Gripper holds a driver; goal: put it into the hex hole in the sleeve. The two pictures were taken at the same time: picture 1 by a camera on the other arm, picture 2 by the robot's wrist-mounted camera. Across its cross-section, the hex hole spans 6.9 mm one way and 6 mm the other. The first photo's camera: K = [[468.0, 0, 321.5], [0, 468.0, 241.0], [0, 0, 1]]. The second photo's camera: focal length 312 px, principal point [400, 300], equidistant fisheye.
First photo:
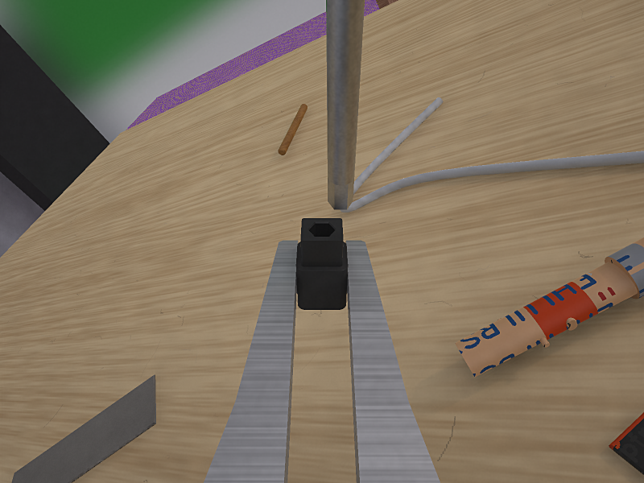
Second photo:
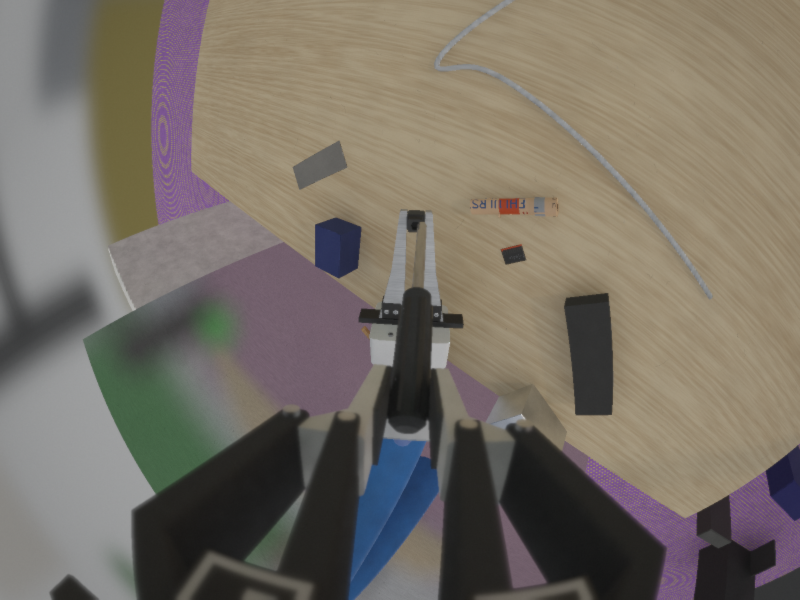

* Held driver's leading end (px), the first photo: [340, 202]
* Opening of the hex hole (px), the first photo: [322, 229]
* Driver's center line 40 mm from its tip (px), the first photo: [343, 65]
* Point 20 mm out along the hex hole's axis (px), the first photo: [322, 161]
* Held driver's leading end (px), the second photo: [422, 224]
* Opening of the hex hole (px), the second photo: [415, 226]
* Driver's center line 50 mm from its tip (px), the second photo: [419, 270]
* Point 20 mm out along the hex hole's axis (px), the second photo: [414, 234]
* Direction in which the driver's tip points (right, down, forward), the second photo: [0.09, -0.71, 0.69]
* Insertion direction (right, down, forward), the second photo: [0.07, -0.50, 0.87]
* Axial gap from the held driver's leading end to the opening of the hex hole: 6 mm
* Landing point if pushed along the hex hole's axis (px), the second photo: [422, 222]
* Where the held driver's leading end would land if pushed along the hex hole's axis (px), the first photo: [339, 222]
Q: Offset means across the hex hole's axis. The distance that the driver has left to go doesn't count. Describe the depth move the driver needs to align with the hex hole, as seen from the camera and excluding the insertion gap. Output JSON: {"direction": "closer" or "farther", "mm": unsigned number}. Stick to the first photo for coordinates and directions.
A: {"direction": "closer", "mm": 3}
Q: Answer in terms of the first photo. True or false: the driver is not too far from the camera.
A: False
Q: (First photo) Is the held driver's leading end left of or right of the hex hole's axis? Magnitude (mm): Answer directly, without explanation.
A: Right, 5 mm
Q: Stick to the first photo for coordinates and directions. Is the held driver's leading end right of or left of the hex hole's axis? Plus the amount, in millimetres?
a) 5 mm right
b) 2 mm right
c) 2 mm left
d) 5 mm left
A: a
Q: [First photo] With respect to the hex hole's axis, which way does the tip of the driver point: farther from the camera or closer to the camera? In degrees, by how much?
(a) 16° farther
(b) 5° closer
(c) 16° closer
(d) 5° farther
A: a
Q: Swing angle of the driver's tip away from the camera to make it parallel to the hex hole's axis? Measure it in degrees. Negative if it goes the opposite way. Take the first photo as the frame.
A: -16
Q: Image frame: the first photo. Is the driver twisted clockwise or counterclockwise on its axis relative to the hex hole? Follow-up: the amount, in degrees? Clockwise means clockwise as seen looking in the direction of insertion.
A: 0°
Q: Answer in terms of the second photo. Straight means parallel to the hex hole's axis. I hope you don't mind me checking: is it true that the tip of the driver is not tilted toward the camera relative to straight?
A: No
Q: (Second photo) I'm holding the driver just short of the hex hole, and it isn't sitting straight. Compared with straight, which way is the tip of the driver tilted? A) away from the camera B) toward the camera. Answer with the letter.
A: B
